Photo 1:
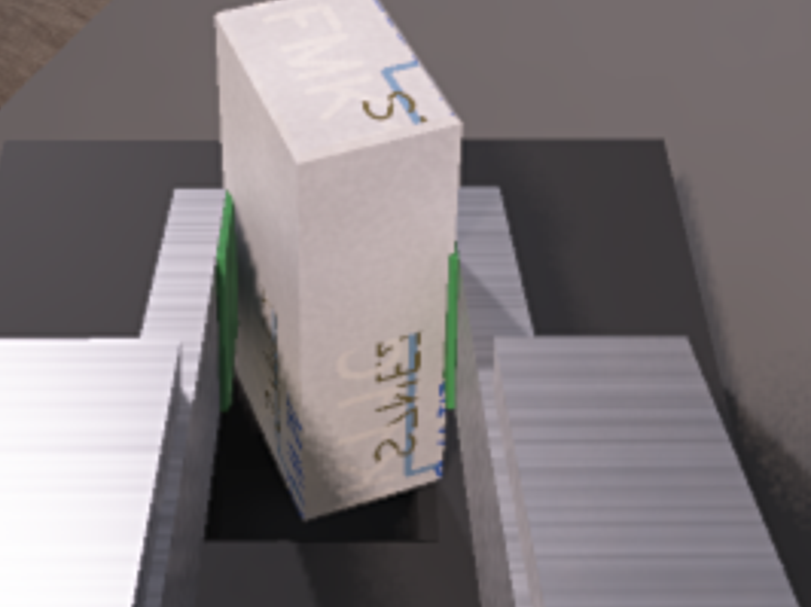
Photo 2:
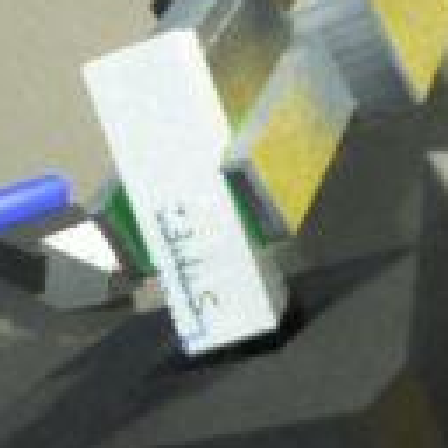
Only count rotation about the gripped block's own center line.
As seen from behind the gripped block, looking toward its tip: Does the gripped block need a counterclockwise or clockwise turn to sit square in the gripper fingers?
Clockwise
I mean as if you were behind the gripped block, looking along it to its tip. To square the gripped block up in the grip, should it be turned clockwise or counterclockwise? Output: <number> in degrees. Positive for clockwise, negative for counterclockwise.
+21
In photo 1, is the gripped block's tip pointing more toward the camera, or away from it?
Away
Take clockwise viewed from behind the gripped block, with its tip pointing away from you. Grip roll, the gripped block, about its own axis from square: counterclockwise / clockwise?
Counterclockwise
